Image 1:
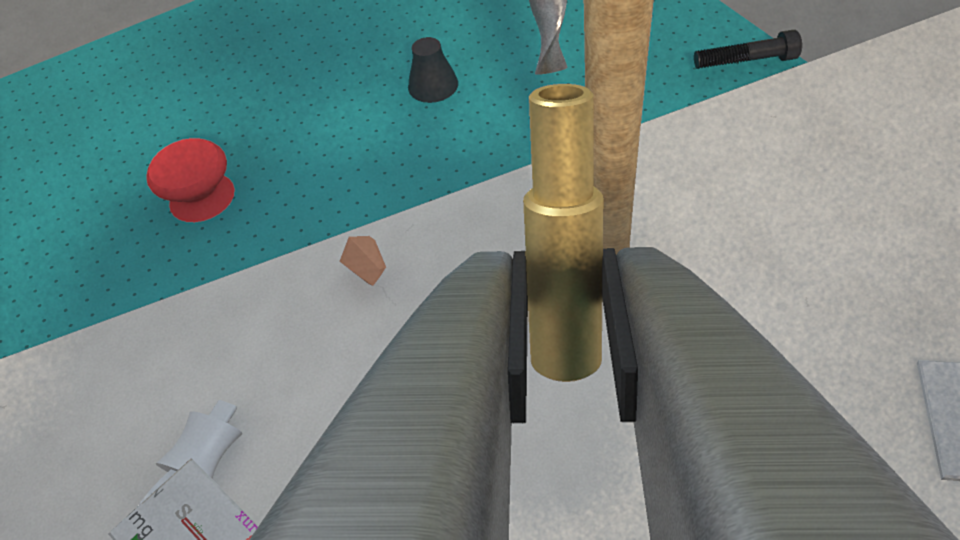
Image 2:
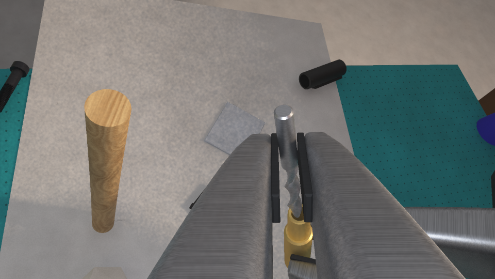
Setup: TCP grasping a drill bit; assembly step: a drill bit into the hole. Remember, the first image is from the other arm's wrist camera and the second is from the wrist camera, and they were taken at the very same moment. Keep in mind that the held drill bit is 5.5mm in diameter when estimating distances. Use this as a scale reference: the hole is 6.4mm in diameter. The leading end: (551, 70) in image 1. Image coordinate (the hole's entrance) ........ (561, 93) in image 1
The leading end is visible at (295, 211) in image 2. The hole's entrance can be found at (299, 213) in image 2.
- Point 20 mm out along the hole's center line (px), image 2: (300, 186)
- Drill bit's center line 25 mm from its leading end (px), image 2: (291, 176)
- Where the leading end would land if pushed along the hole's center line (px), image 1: (551, 90)
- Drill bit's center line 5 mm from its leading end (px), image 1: (549, 34)
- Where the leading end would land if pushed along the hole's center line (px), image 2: (295, 215)
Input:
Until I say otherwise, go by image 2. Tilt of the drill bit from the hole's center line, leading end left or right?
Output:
Right
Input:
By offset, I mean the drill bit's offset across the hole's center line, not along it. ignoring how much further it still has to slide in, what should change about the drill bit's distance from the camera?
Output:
make it farther
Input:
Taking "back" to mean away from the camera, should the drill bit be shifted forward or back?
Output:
back
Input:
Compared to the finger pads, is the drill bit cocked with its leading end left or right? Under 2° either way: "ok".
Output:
Right
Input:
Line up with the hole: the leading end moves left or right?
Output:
Right
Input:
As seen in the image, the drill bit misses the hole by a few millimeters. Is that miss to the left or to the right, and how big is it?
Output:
To the left, 1.5 mm
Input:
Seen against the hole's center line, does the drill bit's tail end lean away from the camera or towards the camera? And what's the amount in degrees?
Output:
1° towards
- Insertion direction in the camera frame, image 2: [0.07, 0.61, 0.79]
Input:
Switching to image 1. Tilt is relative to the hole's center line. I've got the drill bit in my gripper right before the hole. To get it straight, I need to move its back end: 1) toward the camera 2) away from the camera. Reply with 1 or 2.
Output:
1
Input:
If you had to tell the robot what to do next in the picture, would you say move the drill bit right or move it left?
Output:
I'd say move it right.
